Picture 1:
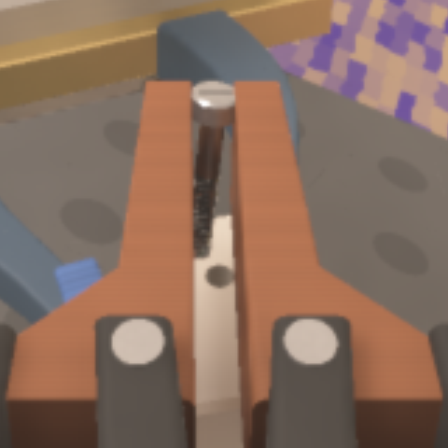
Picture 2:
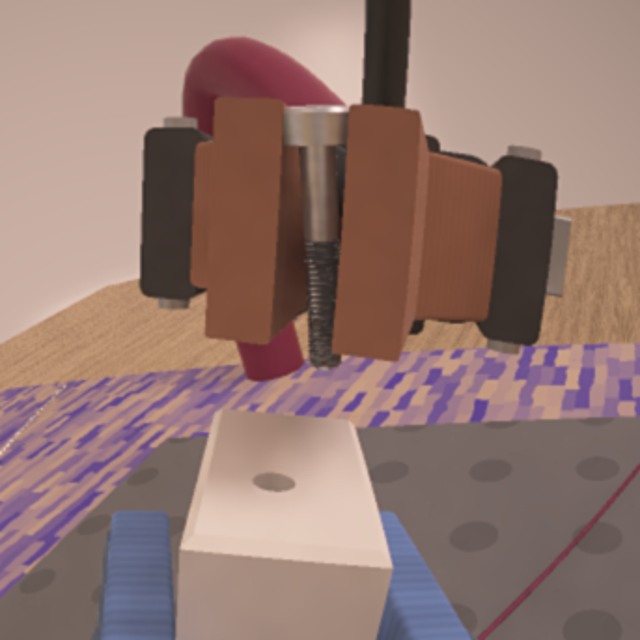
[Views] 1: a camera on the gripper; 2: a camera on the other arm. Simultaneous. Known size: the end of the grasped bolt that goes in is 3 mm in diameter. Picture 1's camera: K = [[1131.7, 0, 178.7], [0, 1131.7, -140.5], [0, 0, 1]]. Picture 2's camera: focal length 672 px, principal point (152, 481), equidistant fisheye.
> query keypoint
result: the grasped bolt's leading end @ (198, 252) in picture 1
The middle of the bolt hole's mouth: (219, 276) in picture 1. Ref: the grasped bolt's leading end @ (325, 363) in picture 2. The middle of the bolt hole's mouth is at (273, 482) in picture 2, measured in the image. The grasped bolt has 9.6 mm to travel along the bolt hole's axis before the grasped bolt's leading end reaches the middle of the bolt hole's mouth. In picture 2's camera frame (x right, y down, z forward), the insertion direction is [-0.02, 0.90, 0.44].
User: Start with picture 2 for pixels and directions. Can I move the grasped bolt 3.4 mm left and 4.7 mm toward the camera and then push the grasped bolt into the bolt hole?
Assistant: No. Swing the grasped bolt's tail end 6° right and 9° away from the camera, pivoting on its tip. Then make that move, and slide it straight in.
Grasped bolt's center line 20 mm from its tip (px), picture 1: (214, 106)
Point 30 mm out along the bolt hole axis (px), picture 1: (223, 91)
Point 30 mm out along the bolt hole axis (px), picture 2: (299, 116)
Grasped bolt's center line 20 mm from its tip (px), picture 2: (315, 129)
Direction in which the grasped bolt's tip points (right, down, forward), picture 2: [0.12, 0.83, 0.54]
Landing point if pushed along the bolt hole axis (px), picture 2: (313, 464)
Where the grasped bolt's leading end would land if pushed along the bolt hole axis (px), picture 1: (197, 308)
